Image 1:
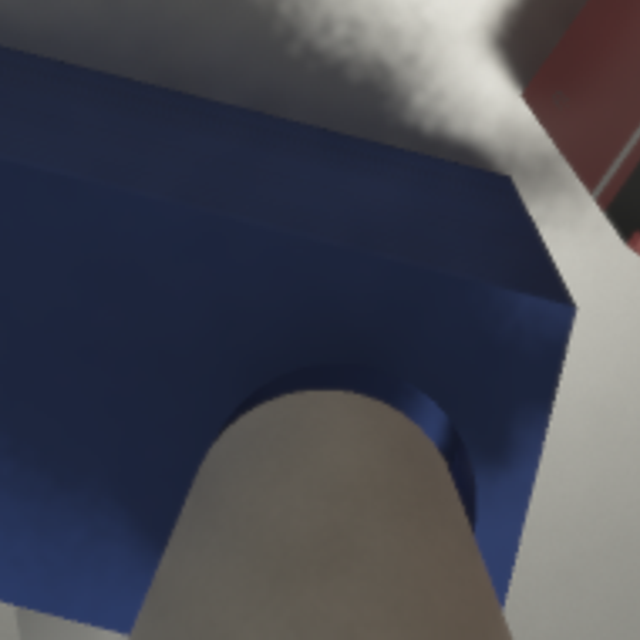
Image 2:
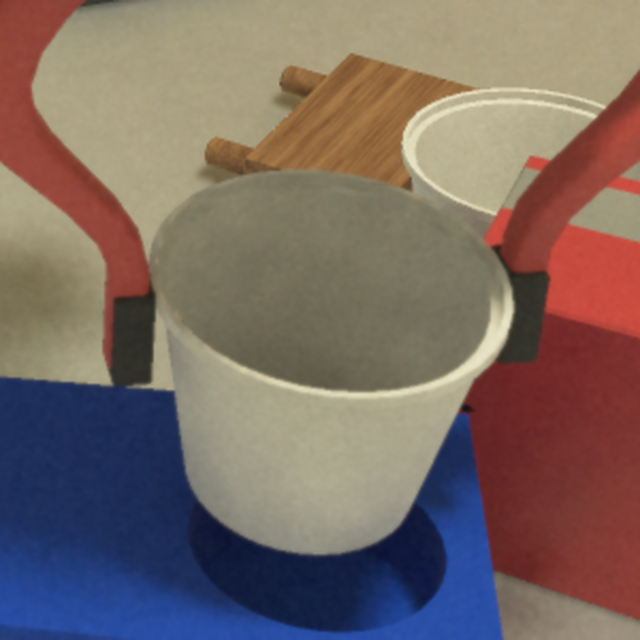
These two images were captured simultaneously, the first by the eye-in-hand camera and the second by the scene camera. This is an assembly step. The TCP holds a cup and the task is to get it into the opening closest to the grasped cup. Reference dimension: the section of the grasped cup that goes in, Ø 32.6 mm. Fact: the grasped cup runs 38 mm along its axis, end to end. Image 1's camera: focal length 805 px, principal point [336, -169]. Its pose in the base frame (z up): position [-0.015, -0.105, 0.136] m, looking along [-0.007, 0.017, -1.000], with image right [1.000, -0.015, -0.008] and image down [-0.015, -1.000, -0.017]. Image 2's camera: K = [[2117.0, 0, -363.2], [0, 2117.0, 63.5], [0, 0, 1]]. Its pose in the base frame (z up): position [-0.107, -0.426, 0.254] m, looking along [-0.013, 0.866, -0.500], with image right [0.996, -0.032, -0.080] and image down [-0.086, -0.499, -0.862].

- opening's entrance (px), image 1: [338, 503]
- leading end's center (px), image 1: [323, 518]
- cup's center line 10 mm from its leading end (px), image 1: [322, 602]
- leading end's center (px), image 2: [297, 470]
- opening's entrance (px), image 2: [315, 541]
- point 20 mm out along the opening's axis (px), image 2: [326, 437]
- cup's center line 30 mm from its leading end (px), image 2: [320, 319]
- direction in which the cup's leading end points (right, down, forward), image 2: [0.07, 0.82, 0.57]
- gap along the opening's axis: 9 mm
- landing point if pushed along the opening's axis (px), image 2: [293, 516]
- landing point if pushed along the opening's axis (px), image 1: [325, 460]
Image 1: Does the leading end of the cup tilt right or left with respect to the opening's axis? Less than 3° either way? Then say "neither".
neither
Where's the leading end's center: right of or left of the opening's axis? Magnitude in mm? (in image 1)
left, 2 mm
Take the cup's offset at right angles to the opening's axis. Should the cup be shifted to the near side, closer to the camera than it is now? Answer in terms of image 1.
No
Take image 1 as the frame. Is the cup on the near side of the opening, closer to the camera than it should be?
Yes
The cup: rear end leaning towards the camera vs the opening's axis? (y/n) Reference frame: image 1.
no
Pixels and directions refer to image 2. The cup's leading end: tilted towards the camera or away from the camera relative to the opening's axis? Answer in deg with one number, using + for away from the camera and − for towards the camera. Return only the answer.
+4
